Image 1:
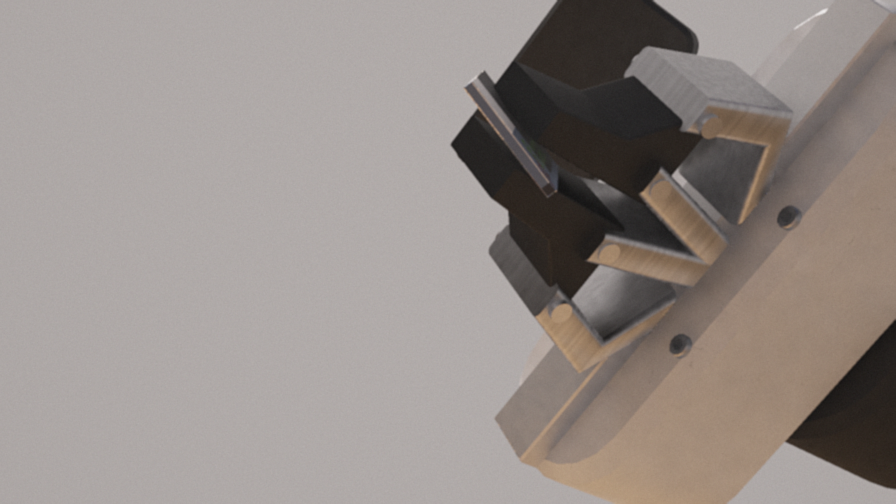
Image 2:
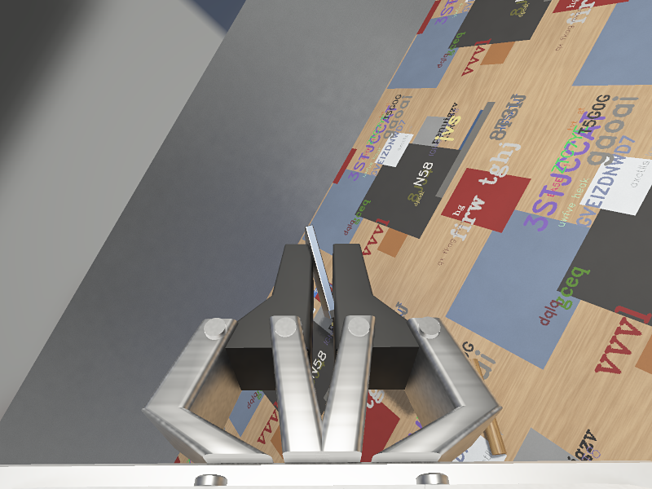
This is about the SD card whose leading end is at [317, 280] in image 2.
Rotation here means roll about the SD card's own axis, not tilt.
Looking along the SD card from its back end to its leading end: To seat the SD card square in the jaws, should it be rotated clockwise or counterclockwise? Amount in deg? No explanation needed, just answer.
Clockwise, 15 deg
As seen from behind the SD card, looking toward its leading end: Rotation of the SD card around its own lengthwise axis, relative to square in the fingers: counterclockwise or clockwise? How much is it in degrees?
Counterclockwise, 15 deg
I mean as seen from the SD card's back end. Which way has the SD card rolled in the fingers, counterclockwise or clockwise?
Counterclockwise
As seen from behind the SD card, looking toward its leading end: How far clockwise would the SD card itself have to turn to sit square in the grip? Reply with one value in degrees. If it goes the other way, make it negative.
15
